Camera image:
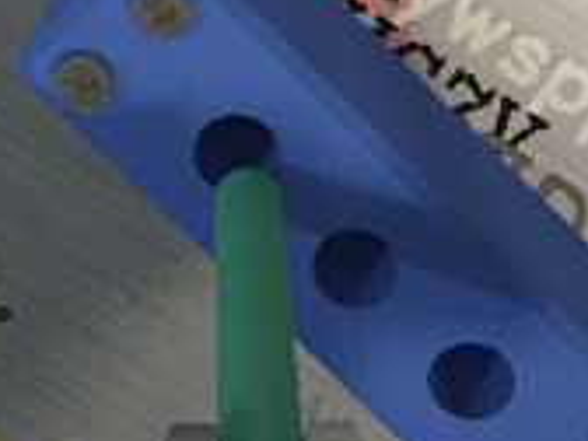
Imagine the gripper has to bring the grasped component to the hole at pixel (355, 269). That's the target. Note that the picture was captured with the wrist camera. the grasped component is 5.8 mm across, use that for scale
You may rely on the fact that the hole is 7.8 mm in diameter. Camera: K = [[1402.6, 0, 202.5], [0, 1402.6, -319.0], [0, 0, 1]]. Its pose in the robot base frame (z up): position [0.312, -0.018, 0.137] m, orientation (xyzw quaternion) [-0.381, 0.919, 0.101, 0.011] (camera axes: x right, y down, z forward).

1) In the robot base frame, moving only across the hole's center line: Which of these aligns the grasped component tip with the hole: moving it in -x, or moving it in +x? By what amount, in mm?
-x, 12 mm

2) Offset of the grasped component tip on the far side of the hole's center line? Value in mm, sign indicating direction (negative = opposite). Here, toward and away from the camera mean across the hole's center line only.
-8

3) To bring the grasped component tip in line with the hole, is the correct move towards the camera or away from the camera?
Away

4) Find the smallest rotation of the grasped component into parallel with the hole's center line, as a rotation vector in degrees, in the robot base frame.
[-3, 5, 0]

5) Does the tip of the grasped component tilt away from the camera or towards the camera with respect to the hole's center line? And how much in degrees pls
Towards, 1°

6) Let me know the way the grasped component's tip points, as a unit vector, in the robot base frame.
[0.09, 0.05, -1.00]

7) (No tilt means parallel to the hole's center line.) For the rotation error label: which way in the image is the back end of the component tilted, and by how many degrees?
Right, 6°

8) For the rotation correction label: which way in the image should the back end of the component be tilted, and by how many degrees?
Left, 6°

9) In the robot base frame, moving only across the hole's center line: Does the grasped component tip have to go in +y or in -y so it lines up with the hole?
-y
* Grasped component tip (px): (247, 198)
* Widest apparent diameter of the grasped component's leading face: 67 px
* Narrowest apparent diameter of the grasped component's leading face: 60 px
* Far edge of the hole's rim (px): (352, 308)
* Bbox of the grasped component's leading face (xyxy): [214, 168, 281, 228]
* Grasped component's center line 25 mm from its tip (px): (258, 403)
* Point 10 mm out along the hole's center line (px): (356, 340)
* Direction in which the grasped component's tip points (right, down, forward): [0.00, -0.21, 0.98]
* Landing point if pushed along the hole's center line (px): (249, 181)
